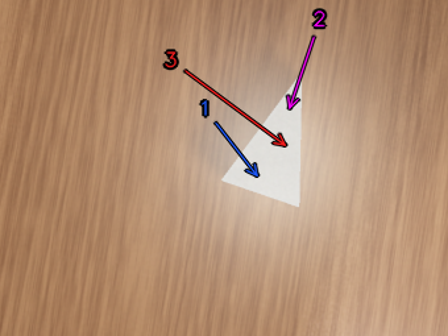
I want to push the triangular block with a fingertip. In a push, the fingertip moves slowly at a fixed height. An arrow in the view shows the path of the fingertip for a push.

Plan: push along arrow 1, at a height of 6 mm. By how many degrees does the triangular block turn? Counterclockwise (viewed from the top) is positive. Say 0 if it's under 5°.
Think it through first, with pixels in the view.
The push goes from [215, 122] to [257, 175].
In the view, it goes mostly down.
The center of mass is at [274, 153].
The push's line passes left of the center of mass.
Pushing down, left of the center of mass, turns it counterclockwise.
Answer: 34
